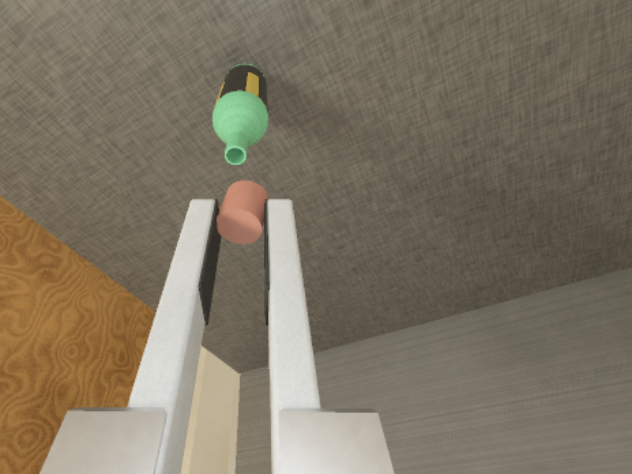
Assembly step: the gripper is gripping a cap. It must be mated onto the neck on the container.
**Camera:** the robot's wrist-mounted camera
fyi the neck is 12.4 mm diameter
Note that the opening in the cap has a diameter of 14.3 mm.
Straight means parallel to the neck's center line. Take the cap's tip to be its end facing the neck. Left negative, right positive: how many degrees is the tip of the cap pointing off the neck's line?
8.3°

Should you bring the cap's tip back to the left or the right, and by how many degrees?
The left, 8.3°

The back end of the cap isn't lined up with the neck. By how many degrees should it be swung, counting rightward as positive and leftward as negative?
+8.3°

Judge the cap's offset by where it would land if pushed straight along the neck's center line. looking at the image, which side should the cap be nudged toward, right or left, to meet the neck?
left

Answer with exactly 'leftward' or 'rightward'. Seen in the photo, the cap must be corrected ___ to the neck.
leftward

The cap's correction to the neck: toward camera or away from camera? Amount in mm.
Away from camera, 2.4 mm.
